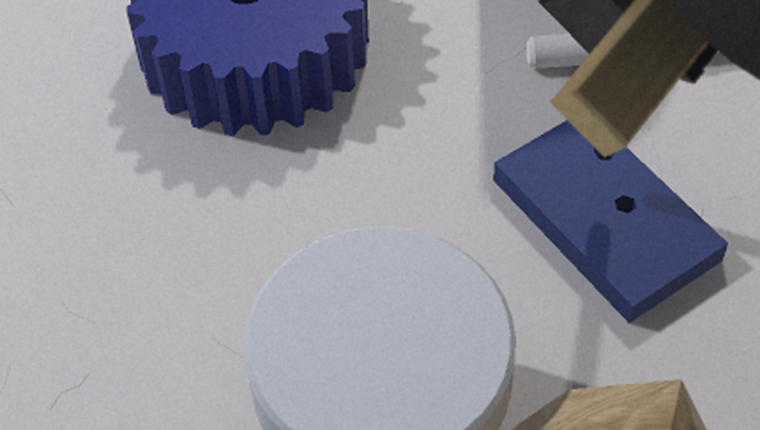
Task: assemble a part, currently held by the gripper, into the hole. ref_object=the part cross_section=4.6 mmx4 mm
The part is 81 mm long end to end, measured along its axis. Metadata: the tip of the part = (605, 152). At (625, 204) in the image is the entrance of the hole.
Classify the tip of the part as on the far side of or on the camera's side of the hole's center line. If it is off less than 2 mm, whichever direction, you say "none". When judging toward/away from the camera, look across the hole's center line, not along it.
Far side

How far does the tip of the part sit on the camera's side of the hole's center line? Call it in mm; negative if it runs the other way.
-3.0

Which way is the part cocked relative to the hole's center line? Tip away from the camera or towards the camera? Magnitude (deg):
Hard to tell from this view: somewhere between 12.0 degrees towards and 20.0 degrees away. A closer look or another angle would help.

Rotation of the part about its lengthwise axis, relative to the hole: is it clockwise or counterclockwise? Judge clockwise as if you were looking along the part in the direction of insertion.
Counterclockwise

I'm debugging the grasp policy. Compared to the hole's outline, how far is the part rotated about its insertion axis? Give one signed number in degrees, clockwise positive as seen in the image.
-16.8°

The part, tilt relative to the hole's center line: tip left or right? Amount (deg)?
Hard to tell from this view: probably between 15.0 degrees left and 17.0 degrees right. I'd look again from closer, or from another side.
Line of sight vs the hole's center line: 37.0 degrees
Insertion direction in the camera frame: [0.03, 0.65, 0.76]
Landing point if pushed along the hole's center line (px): (599, 187)
